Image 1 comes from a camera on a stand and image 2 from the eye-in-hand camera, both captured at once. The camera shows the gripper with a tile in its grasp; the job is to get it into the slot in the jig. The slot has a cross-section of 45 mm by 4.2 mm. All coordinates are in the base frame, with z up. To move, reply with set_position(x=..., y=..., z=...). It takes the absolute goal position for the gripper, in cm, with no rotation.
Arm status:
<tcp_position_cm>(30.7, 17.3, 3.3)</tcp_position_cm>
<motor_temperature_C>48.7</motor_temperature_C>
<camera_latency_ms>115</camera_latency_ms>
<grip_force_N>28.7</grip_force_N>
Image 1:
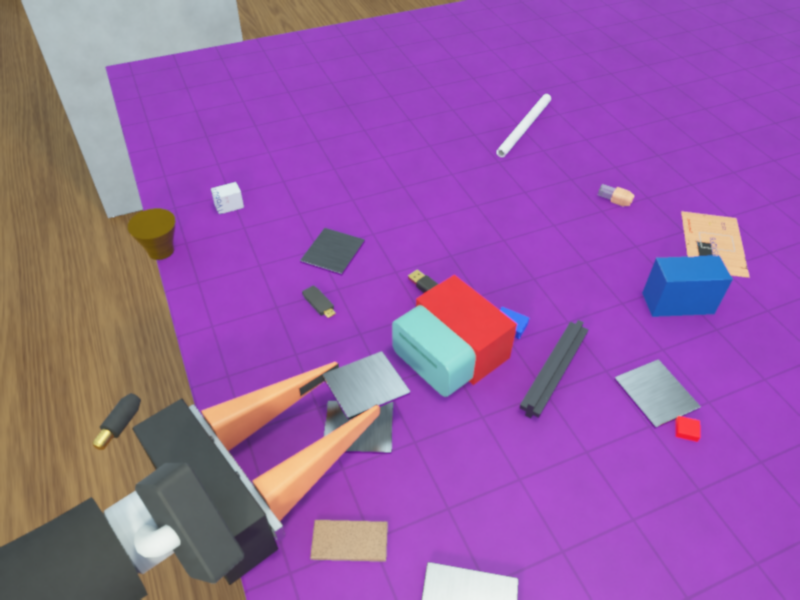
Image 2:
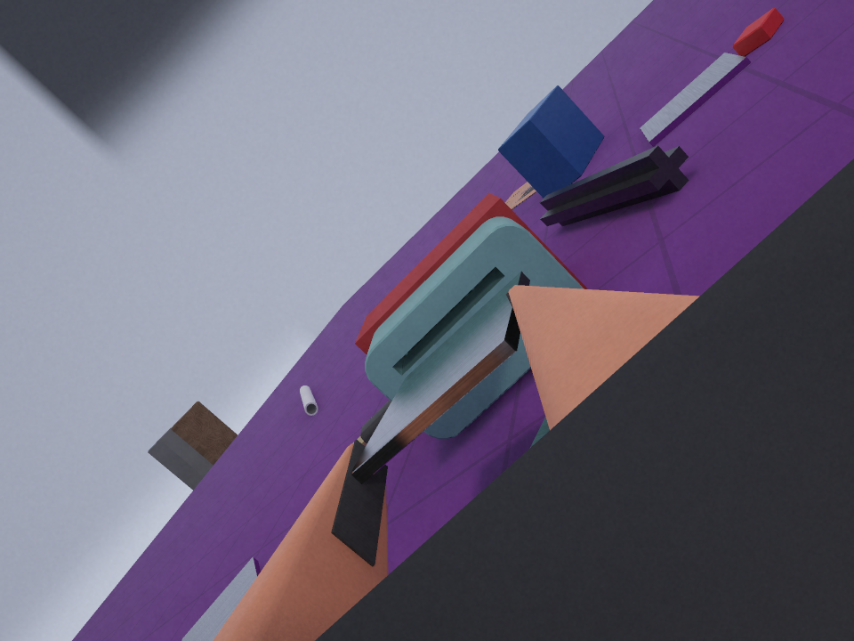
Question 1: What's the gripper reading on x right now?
30.7
